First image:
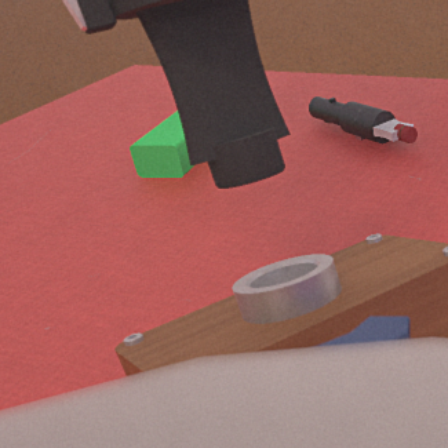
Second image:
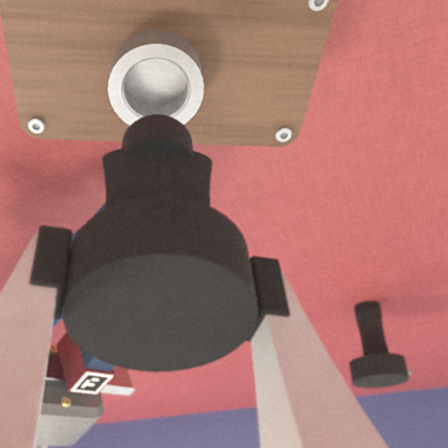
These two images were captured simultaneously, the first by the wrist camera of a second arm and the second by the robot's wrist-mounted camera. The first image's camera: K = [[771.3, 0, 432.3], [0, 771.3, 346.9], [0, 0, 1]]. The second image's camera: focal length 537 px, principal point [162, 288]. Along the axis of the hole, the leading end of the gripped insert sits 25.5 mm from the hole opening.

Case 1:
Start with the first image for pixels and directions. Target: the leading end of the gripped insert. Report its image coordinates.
[251, 178]
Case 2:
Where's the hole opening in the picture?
[282, 272]
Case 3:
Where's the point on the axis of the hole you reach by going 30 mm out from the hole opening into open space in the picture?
[245, 160]
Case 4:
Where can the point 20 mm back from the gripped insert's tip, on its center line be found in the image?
[224, 97]
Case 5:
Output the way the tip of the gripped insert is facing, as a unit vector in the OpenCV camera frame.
[0.23, 0.89, 0.39]
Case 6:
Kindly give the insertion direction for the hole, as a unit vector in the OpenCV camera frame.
[0.23, 0.89, 0.39]
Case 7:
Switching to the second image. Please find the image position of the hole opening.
[156, 91]
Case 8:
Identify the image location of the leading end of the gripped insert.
[157, 143]
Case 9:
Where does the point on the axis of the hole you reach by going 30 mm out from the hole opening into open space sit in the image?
[157, 154]
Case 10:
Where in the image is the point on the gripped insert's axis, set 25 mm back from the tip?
[158, 209]
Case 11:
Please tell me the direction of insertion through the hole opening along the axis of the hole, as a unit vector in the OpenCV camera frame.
[-0.02, -0.76, 0.65]
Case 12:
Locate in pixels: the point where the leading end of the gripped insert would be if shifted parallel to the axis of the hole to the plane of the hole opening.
[156, 91]
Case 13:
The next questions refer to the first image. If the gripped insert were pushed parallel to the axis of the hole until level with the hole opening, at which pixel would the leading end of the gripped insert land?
[282, 272]
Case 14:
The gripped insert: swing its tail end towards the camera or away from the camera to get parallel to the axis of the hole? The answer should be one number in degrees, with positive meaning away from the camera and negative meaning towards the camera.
0
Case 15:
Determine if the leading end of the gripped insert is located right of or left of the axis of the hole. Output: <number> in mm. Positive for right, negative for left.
0
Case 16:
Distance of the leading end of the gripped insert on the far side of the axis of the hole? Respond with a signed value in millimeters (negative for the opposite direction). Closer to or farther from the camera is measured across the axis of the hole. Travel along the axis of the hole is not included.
0
